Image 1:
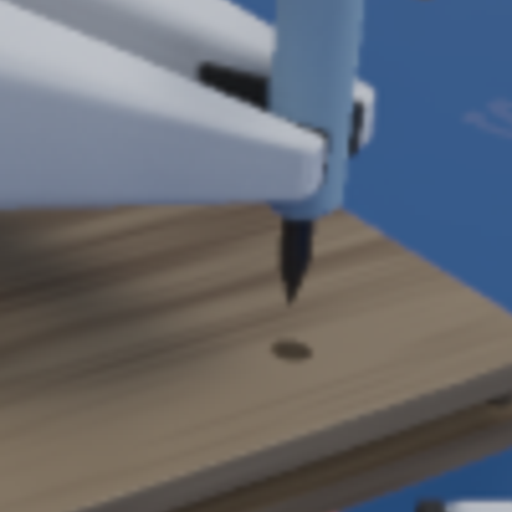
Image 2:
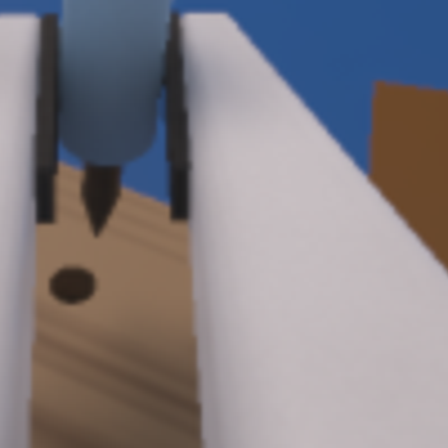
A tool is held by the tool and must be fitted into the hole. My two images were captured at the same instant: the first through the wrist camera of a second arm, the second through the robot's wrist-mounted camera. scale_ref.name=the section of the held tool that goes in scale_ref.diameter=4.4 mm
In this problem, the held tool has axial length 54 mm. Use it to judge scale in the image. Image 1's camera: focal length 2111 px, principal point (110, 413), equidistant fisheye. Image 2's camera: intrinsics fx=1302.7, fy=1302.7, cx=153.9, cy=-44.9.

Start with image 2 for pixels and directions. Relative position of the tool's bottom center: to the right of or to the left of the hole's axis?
right
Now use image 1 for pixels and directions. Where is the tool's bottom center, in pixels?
(289, 303)
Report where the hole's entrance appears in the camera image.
(290, 350)
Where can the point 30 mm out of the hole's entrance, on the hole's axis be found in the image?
(315, 153)
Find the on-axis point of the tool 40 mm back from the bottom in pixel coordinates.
(317, 32)
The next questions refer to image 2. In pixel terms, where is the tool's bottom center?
(96, 235)
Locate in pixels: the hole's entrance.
(72, 284)
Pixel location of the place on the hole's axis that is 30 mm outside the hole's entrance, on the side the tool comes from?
(72, 96)
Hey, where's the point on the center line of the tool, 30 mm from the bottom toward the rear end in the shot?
(114, 33)
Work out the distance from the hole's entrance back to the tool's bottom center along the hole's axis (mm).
8.7 mm
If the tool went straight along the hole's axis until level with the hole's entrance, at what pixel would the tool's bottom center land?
(96, 285)
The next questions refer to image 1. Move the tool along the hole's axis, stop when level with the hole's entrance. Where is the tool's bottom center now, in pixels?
(282, 359)
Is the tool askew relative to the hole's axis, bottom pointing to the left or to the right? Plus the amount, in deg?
right, 1 deg
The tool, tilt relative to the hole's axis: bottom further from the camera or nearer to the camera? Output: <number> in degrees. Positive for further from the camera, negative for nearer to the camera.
3
